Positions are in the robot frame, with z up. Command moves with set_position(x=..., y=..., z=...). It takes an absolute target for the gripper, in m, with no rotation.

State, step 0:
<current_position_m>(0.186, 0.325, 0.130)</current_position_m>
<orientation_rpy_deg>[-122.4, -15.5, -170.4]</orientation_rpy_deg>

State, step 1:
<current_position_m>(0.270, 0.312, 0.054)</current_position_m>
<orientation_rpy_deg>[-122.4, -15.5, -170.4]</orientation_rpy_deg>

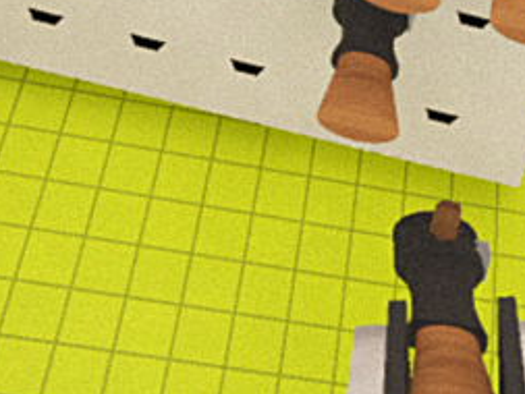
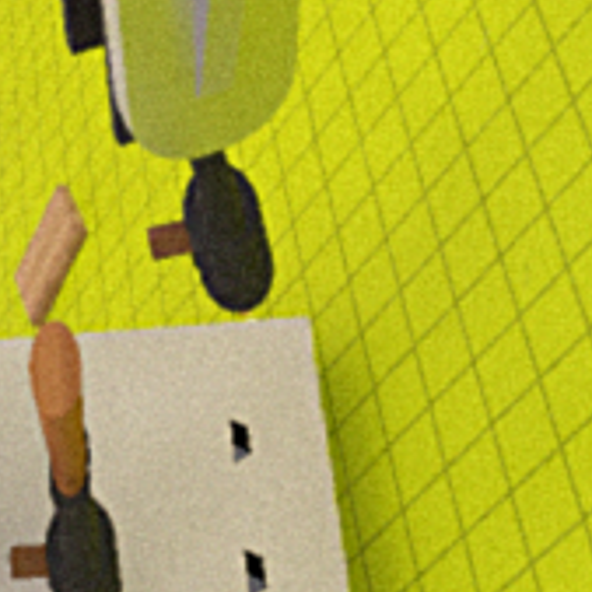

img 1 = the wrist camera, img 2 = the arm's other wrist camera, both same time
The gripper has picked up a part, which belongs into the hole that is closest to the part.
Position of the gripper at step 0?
(0.186, 0.325, 0.130)
